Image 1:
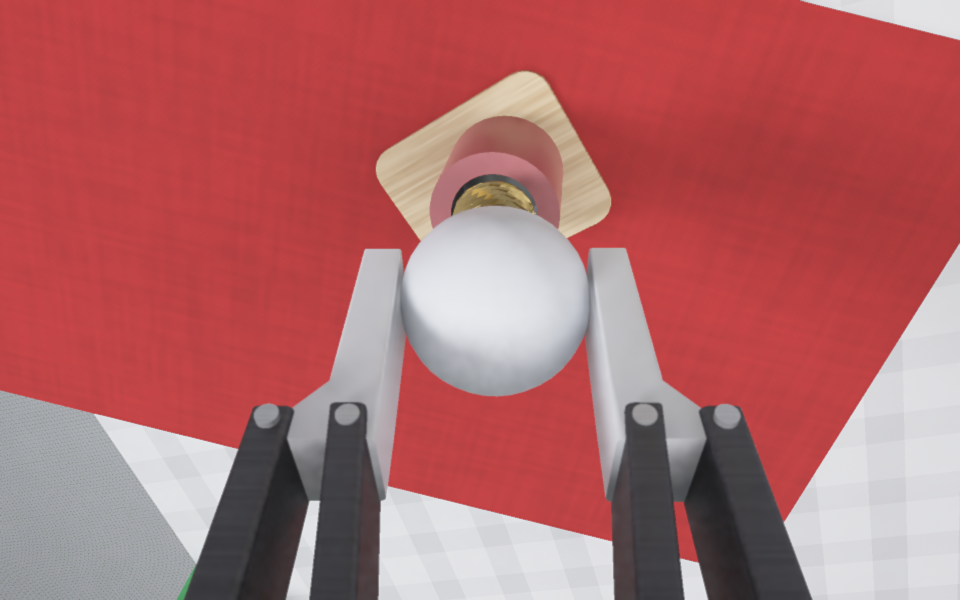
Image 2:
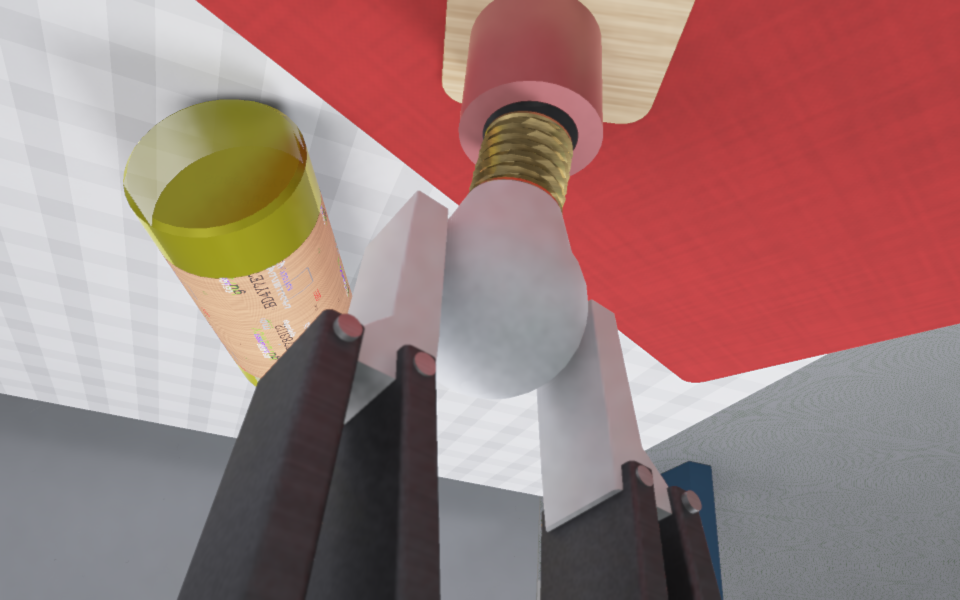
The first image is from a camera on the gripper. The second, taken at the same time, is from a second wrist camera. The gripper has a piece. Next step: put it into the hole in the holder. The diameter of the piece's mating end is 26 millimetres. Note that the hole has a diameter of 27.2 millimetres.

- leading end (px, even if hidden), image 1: [494, 219]
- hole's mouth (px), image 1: [494, 215]
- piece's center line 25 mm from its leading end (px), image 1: [494, 251]
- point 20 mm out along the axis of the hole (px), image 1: [486, 243]
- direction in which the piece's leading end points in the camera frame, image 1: [0.02, -0.46, 0.89]
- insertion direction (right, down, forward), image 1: [0.12, -0.50, 0.86]
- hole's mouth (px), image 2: [530, 136]
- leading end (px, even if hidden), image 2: [528, 143]
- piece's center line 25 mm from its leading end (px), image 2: [513, 211]
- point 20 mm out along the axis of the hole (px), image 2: [527, 191]
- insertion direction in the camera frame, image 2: [0.08, -0.85, 0.51]
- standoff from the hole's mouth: 2.8 mm
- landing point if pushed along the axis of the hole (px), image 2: [528, 136]
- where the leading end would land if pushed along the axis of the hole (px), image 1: [495, 215]
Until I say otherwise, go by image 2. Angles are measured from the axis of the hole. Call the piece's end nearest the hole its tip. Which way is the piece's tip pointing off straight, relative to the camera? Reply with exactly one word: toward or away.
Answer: away
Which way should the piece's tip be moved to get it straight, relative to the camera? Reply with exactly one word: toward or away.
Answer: toward
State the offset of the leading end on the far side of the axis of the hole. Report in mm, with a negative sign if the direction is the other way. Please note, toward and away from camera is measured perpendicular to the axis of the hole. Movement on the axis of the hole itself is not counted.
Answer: -0.2
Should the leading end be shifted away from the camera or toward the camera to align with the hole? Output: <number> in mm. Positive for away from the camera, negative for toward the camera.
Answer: 0.2
